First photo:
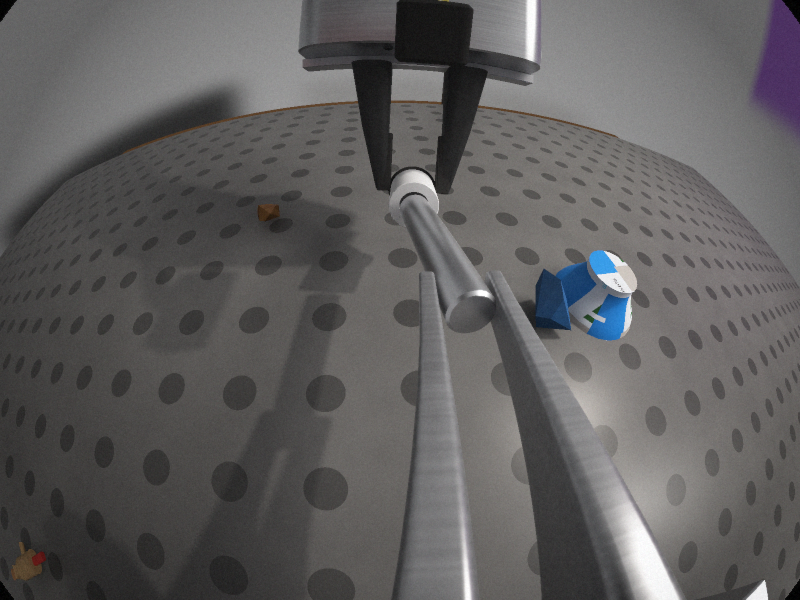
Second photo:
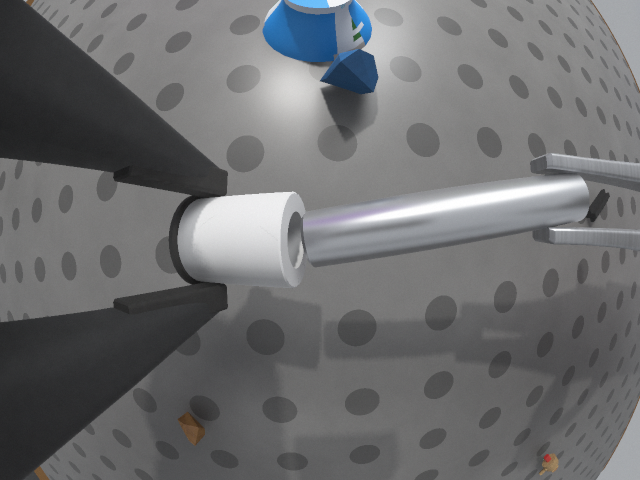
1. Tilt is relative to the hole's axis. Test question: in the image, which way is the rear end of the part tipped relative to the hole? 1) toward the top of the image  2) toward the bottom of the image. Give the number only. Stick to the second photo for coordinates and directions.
1
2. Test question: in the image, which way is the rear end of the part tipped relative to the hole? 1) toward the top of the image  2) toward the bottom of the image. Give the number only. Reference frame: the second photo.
1
